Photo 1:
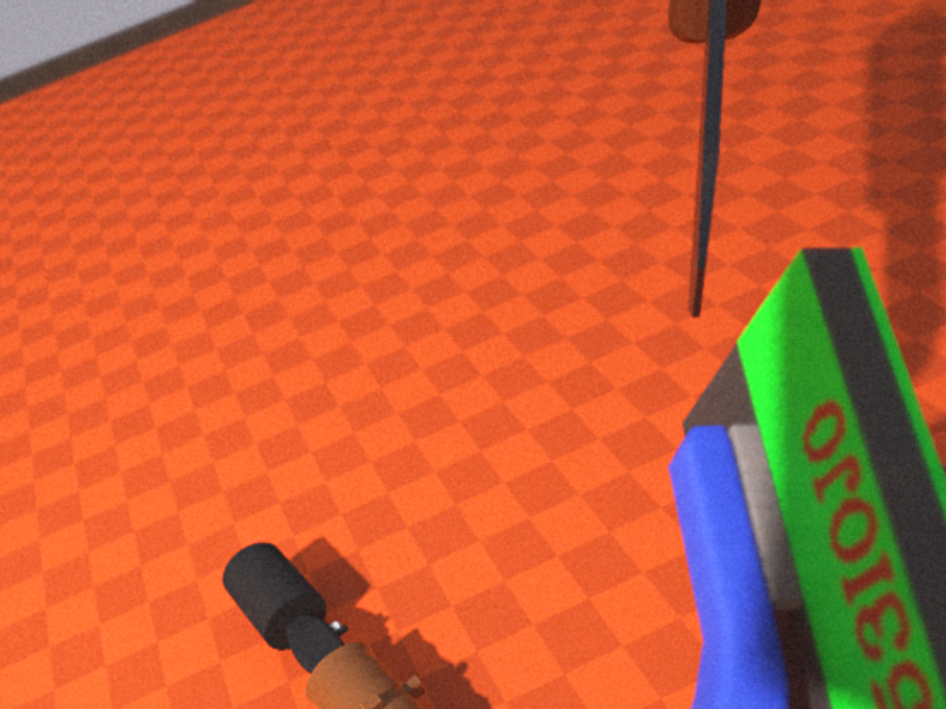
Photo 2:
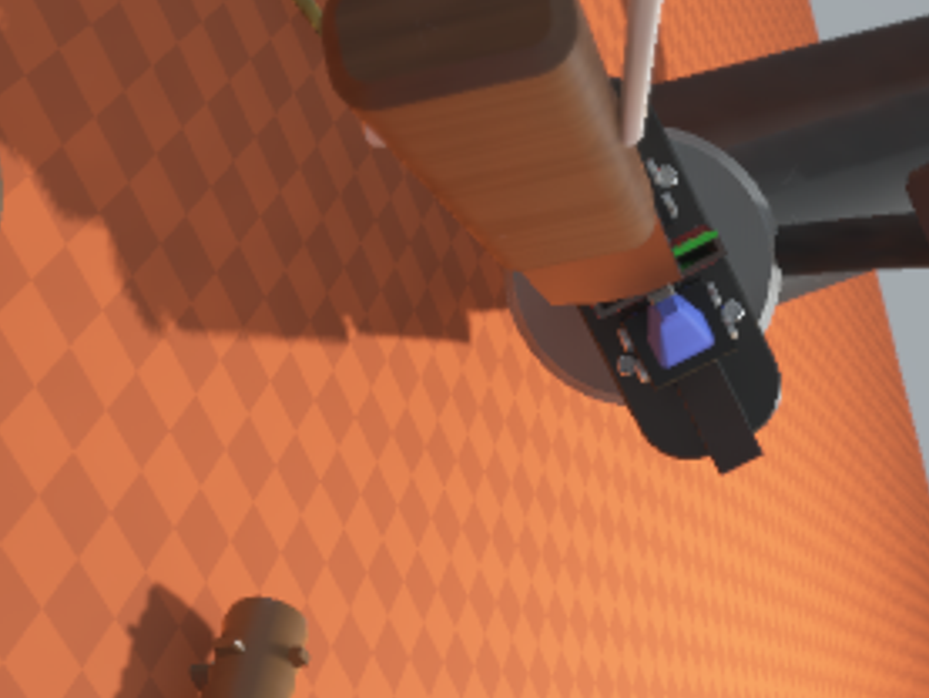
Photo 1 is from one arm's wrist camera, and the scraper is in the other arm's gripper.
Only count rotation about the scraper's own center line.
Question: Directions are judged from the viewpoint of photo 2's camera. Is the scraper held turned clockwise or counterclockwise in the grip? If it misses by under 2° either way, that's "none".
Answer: Counterclockwise
